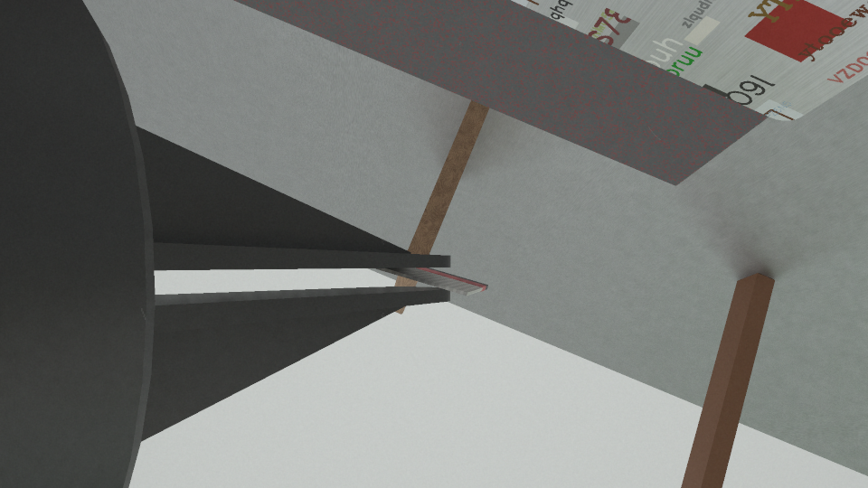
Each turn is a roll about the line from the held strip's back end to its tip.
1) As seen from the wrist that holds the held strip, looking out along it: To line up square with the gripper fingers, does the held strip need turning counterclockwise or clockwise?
Counterclockwise
